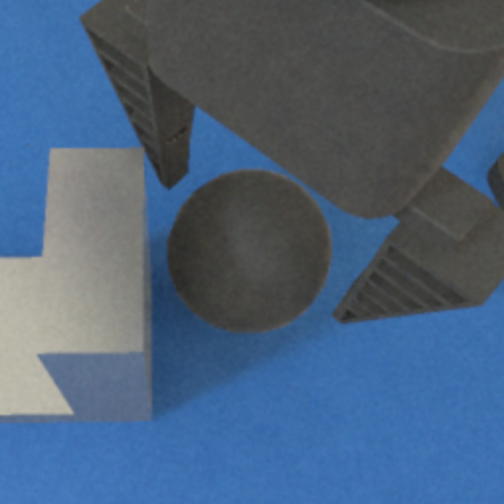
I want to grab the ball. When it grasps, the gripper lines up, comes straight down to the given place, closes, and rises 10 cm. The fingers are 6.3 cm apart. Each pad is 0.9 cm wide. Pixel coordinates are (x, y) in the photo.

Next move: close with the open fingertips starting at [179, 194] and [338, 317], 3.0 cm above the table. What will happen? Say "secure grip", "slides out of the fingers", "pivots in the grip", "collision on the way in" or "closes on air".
secure grip
